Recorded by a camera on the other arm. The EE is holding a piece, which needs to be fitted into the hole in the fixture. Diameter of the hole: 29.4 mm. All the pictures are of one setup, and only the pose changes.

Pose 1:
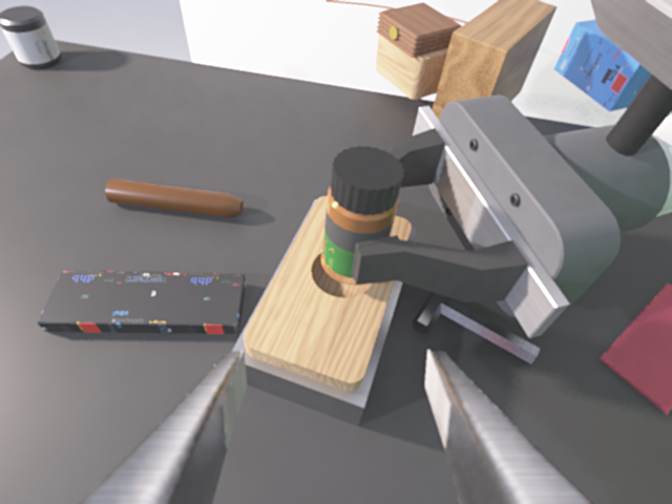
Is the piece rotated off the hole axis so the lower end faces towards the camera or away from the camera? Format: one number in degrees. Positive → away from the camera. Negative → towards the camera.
-3

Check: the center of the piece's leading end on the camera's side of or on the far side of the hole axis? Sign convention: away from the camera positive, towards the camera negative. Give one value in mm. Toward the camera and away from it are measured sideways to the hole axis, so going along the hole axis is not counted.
1.3

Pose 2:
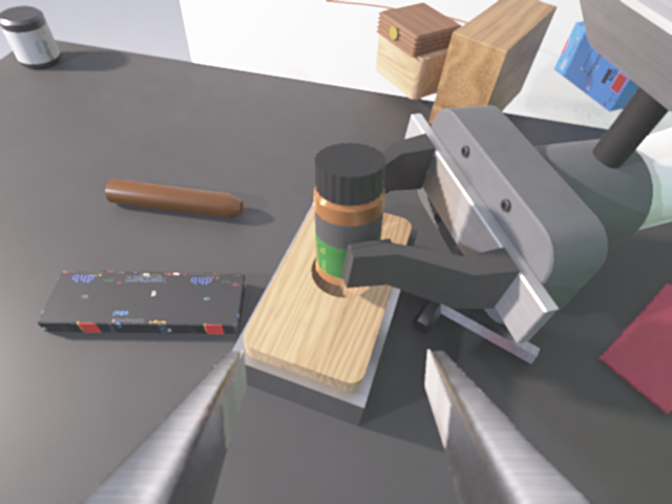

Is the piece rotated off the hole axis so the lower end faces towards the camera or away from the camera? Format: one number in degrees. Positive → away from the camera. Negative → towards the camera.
-10

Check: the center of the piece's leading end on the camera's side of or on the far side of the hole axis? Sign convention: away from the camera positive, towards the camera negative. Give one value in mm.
-2.8

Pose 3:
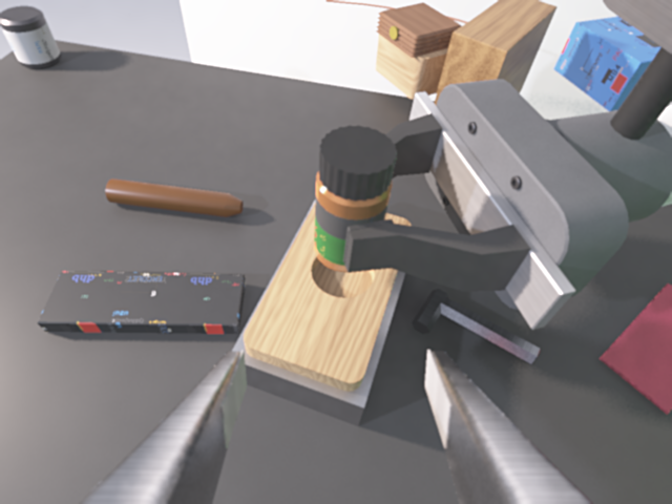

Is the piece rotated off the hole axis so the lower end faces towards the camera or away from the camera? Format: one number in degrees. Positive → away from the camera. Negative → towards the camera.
0

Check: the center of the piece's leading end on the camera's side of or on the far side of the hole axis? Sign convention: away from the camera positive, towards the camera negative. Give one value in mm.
0.0

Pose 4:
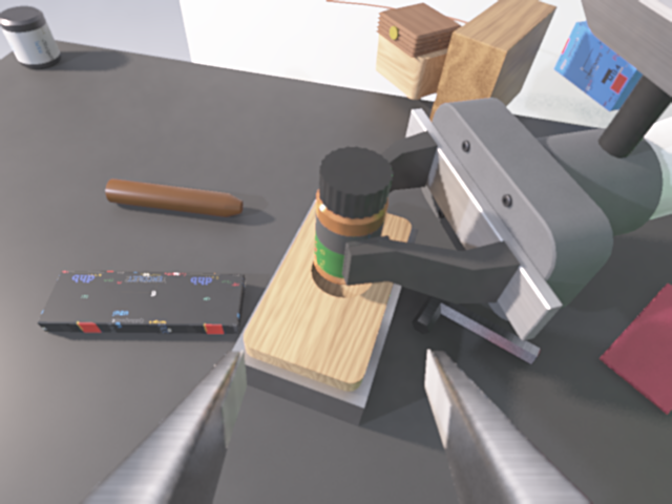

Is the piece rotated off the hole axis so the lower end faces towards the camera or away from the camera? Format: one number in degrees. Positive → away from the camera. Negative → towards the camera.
0

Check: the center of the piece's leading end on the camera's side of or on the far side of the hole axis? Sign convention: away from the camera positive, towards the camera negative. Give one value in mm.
0.5

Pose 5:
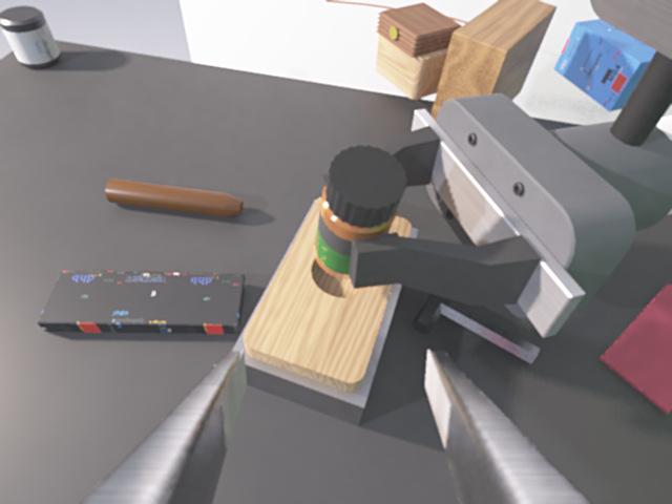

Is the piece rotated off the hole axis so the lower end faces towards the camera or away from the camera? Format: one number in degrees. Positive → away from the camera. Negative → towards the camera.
10

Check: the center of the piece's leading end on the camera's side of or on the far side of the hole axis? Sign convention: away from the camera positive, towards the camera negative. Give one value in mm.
0.0

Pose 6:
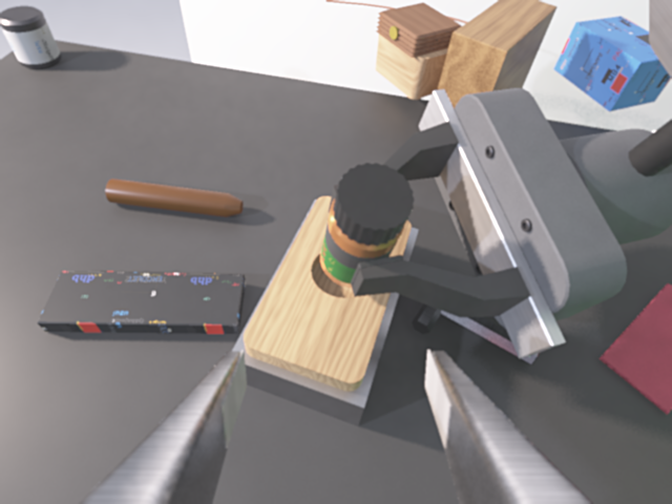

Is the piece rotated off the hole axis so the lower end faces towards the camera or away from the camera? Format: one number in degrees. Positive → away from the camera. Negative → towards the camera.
13

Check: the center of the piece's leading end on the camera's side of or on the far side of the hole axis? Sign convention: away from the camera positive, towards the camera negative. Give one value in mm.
-0.6

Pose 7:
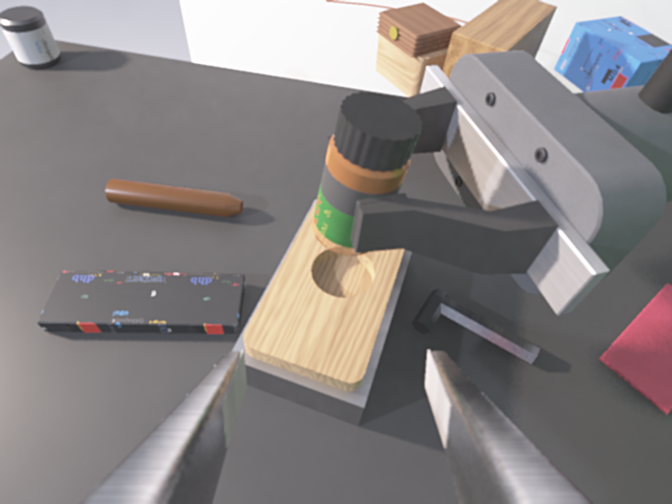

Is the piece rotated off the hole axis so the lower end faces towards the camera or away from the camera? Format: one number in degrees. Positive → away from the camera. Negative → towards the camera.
-3

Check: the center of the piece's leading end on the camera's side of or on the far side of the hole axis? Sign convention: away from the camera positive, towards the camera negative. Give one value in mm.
-3.8
